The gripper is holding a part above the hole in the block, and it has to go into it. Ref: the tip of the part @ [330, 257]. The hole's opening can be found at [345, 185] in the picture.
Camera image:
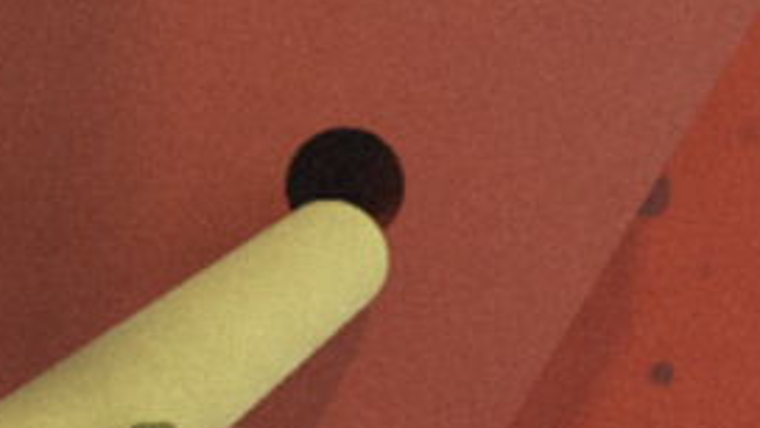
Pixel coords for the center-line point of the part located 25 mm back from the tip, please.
[150, 394]

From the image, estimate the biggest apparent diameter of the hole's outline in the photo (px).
121 px

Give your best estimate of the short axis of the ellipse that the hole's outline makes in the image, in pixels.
118 px

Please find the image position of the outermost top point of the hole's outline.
[345, 126]

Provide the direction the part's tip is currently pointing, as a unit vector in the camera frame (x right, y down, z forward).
[0.38, -0.08, 0.92]

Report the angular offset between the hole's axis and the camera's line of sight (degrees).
10°

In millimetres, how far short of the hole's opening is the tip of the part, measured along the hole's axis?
Unclear when looking along the axis: about 0 to 7 mm. A side view would settle it.

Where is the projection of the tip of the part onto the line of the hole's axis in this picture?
[350, 193]

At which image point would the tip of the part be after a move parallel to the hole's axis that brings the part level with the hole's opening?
[325, 249]

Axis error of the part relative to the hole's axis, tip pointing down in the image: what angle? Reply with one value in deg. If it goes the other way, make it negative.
-1

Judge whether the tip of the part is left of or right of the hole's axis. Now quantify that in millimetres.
Left, 0.8 mm

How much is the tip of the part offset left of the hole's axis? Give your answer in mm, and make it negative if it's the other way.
+0.8

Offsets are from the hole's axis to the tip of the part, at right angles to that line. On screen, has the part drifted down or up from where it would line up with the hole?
Down

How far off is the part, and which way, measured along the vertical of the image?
2.7 mm toward the bottom

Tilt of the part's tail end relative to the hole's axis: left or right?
Left

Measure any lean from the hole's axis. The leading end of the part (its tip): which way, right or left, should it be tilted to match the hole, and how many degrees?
Left, 19°
